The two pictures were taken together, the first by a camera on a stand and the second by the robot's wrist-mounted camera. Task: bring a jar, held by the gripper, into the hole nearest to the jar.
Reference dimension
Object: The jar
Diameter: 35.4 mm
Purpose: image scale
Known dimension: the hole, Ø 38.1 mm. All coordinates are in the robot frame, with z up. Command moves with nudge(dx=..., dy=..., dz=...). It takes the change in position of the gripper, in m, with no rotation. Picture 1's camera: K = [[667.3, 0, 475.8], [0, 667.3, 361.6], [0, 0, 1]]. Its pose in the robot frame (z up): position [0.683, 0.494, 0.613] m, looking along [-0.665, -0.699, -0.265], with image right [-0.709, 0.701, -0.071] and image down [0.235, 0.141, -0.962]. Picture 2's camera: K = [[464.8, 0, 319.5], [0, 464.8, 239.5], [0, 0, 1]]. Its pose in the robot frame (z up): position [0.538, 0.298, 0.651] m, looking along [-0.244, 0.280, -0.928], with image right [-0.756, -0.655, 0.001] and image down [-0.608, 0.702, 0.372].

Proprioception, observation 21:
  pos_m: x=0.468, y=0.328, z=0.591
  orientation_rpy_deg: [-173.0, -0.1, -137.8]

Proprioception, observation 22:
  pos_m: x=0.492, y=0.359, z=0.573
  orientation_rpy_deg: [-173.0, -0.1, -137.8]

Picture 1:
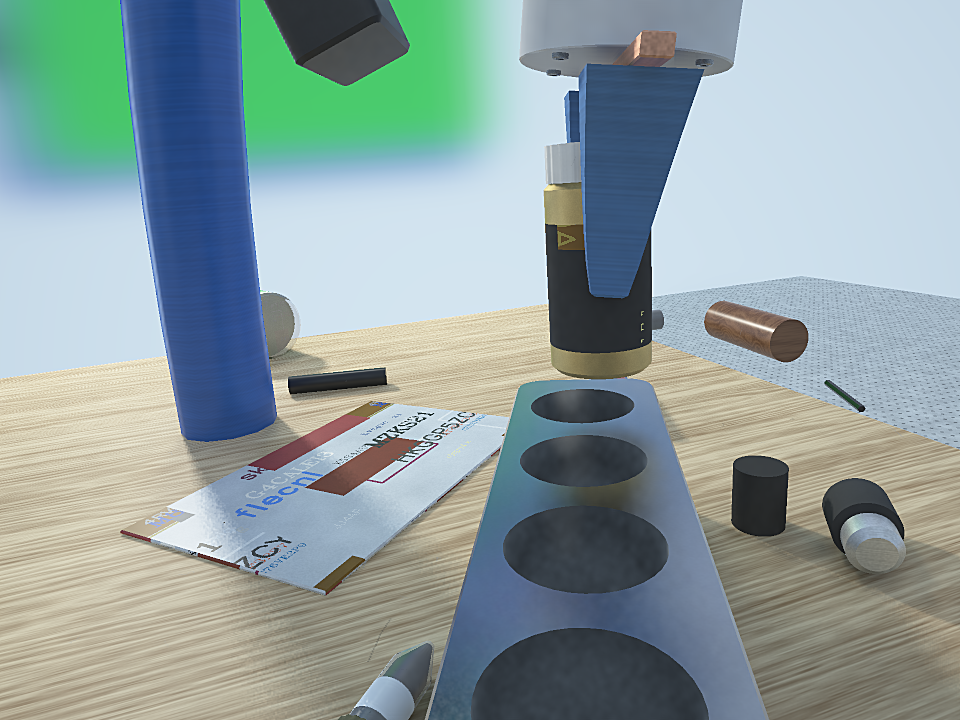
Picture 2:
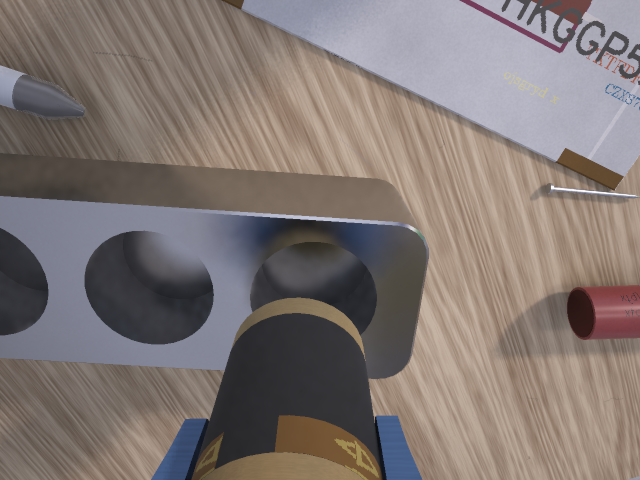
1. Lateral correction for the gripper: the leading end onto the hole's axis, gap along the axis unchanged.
nudge(dx=0.002, dy=-0.008, dz=0.000)

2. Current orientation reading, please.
[-173.0, -0.1, -137.8]
